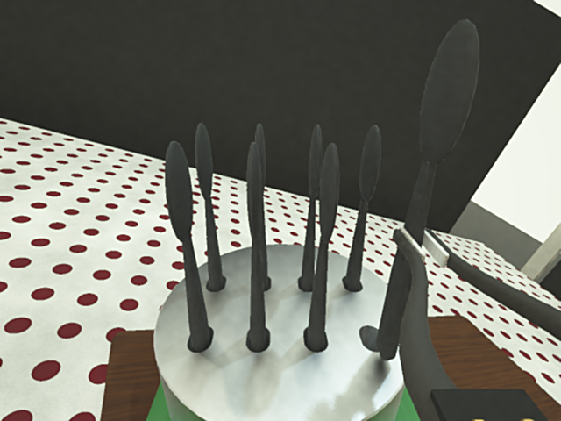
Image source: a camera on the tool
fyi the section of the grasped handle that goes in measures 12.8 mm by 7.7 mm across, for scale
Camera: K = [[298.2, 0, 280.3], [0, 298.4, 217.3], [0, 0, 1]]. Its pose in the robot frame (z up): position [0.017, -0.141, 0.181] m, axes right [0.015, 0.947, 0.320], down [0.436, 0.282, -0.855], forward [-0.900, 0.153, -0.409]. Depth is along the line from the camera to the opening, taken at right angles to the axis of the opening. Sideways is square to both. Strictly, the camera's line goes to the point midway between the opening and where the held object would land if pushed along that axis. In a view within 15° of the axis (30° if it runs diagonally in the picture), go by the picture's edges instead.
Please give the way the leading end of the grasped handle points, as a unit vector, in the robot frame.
[0.00, 0.31, -0.95]

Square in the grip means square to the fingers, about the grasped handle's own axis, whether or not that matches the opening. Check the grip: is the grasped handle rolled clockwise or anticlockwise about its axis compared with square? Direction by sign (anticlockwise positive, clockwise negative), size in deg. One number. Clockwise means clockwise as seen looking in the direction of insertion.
0

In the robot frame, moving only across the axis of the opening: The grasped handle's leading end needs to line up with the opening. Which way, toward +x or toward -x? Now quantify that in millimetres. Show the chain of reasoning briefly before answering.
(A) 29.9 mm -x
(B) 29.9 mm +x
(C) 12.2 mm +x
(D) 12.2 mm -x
Move to the right ≈ -7.1 mm, along [0.44, 0.85, 0.27]
Move away from the viewer ≈ 10.1 mm, along [-0.90, 0.42, 0.14]
x: -7.1 × 0.44 + 10.1 × -0.9 = -12.2 mm
So: D

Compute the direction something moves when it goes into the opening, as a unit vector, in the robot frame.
[0.00, 0.31, -0.95]

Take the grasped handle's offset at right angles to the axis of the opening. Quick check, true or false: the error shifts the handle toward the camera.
True

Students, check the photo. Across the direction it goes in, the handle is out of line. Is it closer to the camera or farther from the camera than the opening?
Closer

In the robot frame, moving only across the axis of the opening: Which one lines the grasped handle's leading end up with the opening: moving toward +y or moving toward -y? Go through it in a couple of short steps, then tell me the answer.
Move to the right ≈ -7.1 mm, along [0.44, 0.85, 0.27]
Move away from the viewer ≈ 10.1 mm, along [-0.90, 0.42, 0.14]
y: -7.1 × 0.85 + 10.1 × 0.42 = -1.8 mm
So: -y

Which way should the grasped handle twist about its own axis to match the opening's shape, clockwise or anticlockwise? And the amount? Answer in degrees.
0°
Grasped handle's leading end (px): (384, 354)
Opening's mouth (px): (372, 338)
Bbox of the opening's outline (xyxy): [358, 325, 386, 352]
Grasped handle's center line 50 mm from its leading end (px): (404, 268)
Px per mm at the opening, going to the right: 2.1
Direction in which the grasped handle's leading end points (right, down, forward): [-0.01, 0.90, 0.44]
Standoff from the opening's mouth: 2.9 mm
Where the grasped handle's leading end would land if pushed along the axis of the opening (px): (383, 358)
